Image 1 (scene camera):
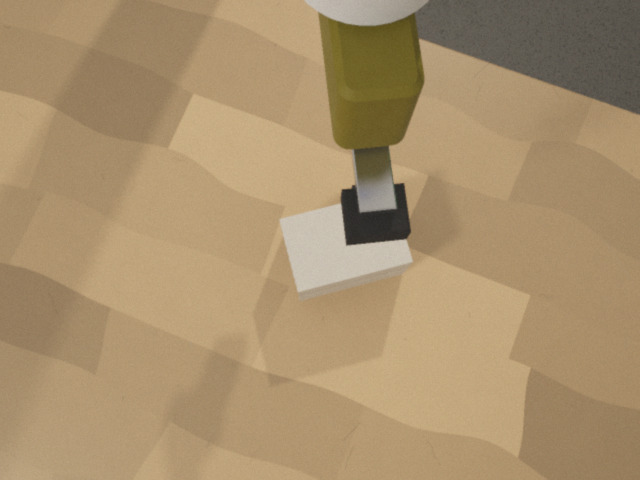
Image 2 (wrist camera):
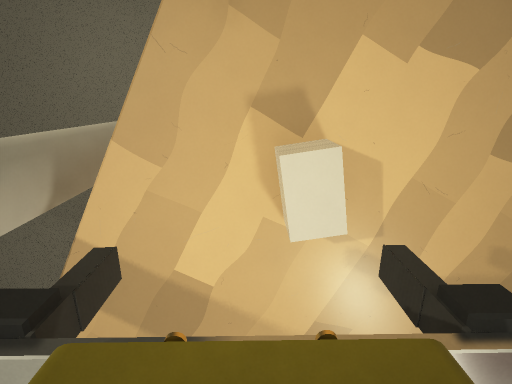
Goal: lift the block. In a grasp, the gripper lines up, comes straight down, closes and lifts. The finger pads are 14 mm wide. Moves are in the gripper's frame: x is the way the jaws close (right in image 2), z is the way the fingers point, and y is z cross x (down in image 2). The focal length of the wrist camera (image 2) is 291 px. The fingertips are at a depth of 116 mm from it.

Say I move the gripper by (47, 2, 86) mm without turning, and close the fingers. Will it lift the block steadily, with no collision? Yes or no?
No
